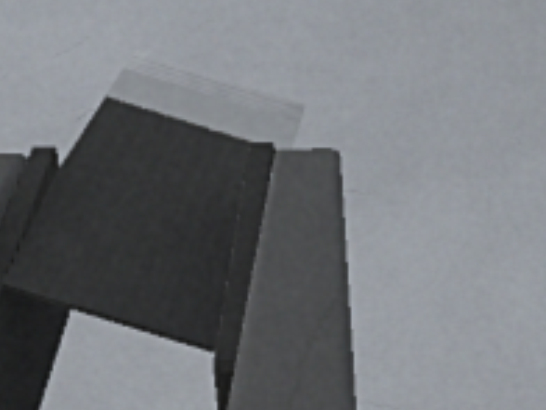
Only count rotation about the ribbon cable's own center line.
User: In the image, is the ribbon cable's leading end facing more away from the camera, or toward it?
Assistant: away
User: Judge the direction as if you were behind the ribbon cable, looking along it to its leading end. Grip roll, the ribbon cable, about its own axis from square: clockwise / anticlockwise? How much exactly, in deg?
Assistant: clockwise, 19°
